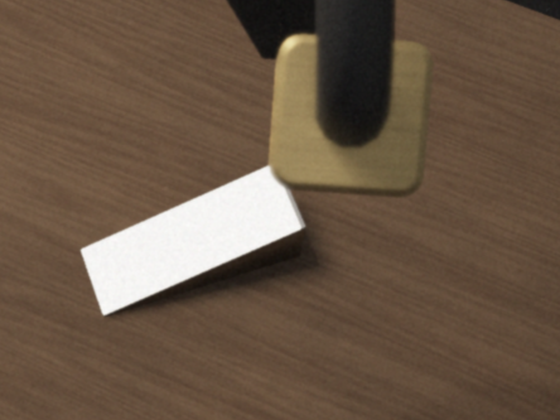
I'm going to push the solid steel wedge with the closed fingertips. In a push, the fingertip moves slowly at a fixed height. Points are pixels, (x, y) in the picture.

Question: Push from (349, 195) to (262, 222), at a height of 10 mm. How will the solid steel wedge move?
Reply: It slides along with almost no turn.
